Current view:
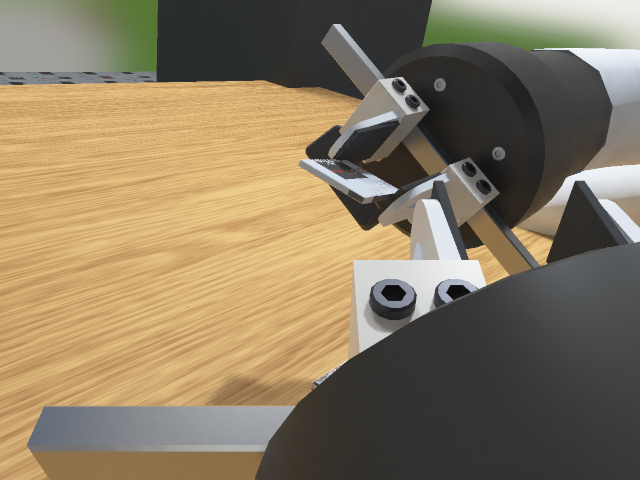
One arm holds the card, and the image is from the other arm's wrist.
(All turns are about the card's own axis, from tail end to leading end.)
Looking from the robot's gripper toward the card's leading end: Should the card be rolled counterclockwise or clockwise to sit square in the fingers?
counterclockwise
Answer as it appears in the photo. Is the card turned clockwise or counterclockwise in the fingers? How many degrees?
21.9° counterclockwise
